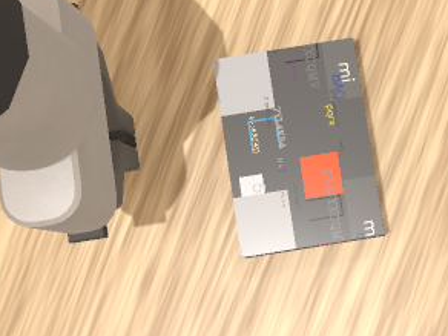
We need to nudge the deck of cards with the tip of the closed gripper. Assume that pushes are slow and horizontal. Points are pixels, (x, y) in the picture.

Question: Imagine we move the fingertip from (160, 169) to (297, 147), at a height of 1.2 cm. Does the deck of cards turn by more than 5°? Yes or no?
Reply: No
